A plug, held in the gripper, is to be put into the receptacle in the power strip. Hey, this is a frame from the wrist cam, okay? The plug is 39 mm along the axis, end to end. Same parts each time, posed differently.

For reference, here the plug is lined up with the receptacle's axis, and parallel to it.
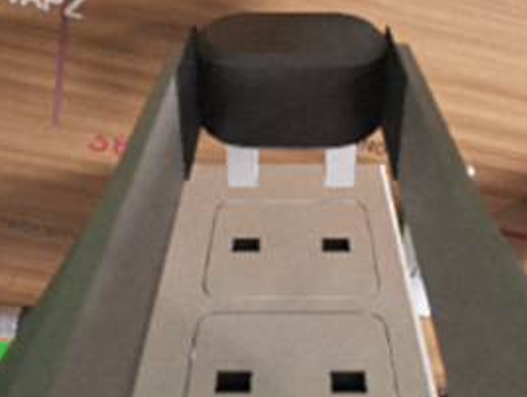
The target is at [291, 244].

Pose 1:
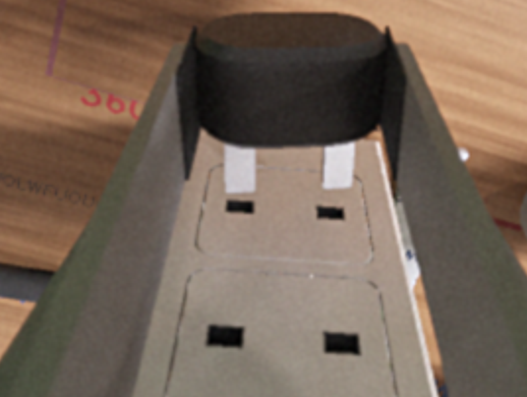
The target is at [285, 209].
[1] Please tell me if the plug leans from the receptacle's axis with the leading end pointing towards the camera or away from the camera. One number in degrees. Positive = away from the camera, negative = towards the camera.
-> -3

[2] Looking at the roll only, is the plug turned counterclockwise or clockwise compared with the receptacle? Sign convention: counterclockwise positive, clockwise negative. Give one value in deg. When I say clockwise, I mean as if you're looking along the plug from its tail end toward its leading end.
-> 6

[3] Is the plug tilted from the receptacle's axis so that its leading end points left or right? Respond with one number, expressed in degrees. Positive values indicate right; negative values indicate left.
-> 4

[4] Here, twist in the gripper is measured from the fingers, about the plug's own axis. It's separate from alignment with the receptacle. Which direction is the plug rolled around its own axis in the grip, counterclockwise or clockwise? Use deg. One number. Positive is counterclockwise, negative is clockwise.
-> 6
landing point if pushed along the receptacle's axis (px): [284, 221]

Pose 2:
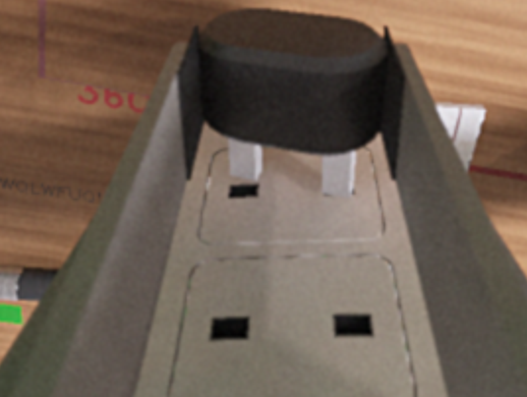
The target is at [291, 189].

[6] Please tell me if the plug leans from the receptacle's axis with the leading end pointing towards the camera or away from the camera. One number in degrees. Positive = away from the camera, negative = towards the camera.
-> -3

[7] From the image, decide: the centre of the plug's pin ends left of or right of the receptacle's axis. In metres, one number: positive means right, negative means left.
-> 0.0000

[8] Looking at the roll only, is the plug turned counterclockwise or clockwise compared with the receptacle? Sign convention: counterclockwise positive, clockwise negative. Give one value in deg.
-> -17

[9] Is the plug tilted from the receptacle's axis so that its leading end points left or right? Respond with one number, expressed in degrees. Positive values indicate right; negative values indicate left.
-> -2

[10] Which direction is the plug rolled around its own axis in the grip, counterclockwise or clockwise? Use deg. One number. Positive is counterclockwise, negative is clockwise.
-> -17
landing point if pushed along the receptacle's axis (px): [291, 188]

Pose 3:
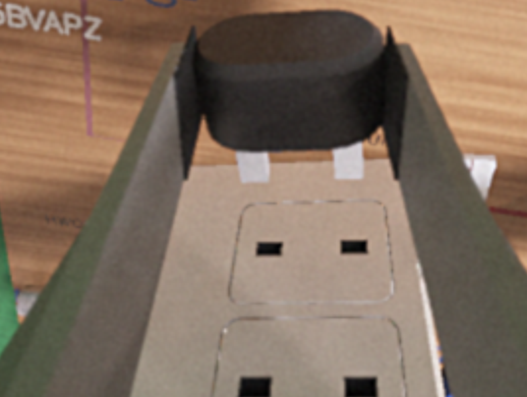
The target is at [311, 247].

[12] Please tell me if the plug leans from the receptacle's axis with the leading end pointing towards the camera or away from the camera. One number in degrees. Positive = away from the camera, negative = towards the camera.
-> 0

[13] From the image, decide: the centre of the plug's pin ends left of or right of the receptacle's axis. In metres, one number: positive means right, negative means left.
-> -0.0001

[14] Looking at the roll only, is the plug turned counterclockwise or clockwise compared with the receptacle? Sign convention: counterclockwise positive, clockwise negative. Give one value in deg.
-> 0

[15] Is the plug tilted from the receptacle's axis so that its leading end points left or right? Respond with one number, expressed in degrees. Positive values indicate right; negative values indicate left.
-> 0

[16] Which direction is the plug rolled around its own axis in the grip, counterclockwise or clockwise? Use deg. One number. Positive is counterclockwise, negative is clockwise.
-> -3
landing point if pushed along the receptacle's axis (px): [310, 247]

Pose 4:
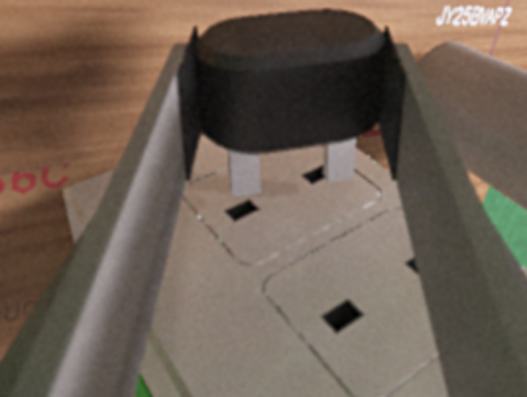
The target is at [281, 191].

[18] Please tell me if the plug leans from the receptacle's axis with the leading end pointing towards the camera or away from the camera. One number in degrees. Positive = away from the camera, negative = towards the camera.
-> -1

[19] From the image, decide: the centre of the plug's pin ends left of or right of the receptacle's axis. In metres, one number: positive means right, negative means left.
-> 0.0027

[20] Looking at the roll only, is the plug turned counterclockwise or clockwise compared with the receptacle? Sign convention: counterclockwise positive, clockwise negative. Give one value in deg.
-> -23

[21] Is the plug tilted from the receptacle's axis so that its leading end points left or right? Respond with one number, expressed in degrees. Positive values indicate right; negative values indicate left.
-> 1

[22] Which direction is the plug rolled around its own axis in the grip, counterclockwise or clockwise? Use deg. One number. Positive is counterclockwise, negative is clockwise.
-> 13
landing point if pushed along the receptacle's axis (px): [292, 202]

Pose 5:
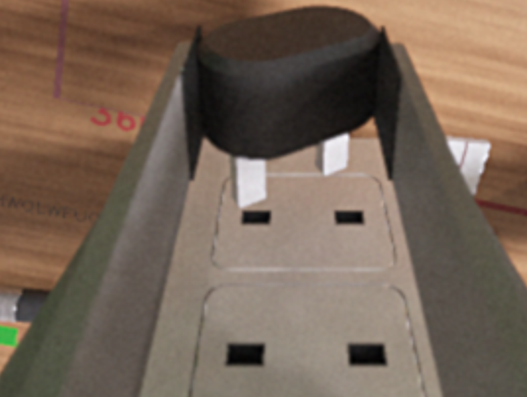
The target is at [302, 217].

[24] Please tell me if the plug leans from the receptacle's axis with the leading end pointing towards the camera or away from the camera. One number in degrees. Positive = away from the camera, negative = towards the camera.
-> 0

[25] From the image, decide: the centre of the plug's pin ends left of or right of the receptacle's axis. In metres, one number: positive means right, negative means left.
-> -0.0028

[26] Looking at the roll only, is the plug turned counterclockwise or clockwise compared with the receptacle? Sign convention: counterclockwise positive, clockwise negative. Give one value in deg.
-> 31

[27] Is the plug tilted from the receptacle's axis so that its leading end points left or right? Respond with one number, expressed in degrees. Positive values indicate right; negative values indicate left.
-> 0

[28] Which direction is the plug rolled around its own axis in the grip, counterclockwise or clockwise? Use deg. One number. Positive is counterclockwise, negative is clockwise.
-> 31
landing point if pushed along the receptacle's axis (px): [290, 213]

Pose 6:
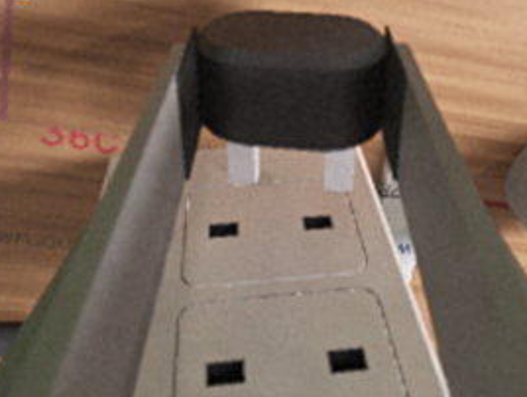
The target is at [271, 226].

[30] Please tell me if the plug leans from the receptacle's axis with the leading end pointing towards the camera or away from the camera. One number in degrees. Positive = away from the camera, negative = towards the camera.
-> 0

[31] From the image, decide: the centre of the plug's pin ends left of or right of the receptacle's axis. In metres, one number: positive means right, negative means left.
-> 0.0047

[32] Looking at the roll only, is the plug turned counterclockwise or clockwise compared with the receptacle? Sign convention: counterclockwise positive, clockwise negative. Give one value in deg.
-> -14

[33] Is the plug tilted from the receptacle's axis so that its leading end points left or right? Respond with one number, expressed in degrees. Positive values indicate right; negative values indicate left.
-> 0

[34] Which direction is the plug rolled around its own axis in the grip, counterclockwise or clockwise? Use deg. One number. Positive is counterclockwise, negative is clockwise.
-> -8
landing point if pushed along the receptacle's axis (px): [291, 215]

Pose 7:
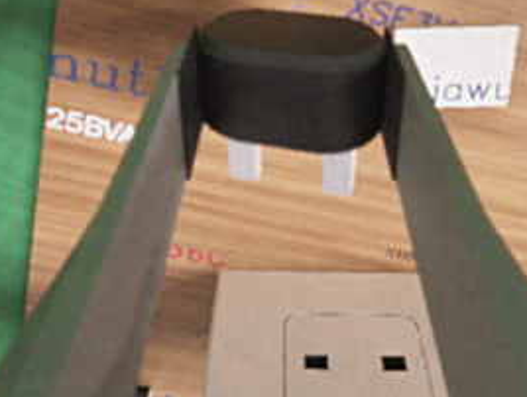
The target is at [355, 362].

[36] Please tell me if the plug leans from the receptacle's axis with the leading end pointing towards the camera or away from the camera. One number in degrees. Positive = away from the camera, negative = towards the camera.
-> 0

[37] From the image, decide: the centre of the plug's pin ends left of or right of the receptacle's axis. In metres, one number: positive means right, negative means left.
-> -0.0194

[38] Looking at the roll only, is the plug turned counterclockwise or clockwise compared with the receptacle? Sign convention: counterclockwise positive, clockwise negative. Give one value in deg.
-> -14

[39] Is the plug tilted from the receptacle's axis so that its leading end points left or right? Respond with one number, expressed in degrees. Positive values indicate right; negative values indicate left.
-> 1

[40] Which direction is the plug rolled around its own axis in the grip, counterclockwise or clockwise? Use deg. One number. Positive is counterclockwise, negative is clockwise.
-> -14
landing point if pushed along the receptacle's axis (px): [285, 361]
